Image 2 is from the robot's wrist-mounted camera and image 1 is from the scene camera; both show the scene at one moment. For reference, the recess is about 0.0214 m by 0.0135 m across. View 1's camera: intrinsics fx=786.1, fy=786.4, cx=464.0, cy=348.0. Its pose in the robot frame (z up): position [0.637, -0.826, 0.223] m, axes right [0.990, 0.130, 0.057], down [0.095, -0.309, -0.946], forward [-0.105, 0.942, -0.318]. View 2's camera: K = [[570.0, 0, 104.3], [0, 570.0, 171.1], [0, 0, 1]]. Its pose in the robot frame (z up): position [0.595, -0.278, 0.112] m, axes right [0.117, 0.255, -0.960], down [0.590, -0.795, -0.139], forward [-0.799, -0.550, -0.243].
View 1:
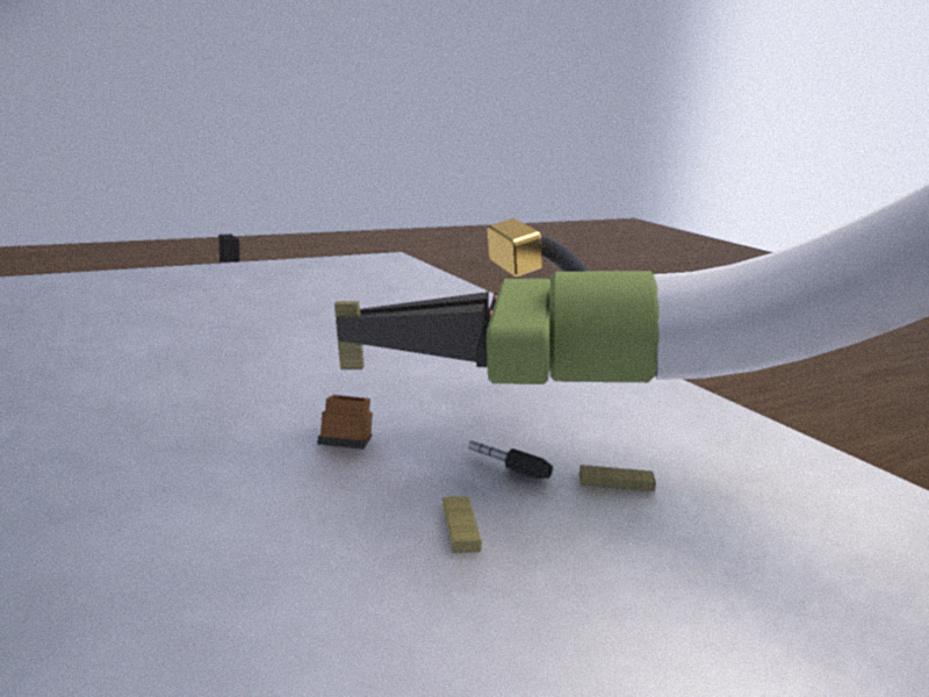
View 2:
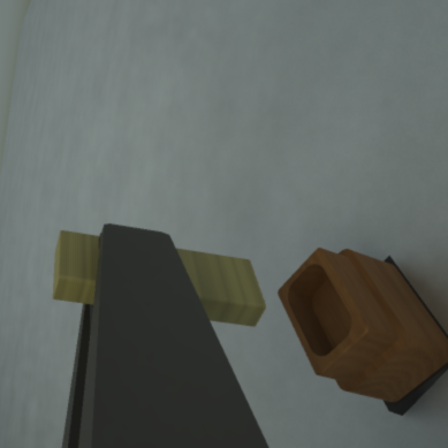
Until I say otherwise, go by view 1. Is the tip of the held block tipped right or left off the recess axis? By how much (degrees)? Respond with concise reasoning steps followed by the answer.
Tip at (352, 368)
30 mm back along its center line: (348, 323)
If it were straight, that would be at (355, 321)
The difference has a component of 6.8 px left
At about 1.59 px/mm, that's 6.8 / 1.59 = 4.3 mm
Its tail end leans asin(4.3 / 30) = 8° that way, so its tip points right
So: 8° right
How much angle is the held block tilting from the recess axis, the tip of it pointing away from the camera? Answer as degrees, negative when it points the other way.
12
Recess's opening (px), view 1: (348, 398)
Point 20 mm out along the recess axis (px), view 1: (350, 367)
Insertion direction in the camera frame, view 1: [-0.08, 0.99, 0.11]
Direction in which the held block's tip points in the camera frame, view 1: [0.03, 0.94, 0.33]
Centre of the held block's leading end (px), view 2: (252, 292)
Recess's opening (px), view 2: (317, 308)
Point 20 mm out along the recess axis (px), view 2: (250, 288)
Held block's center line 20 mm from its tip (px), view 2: (166, 279)
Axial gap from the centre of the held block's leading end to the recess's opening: 20.0 mm
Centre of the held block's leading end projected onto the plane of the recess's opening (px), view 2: (319, 311)
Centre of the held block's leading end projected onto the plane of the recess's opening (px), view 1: (350, 398)
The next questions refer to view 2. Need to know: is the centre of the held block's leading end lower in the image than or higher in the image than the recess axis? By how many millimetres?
0.7 mm lower
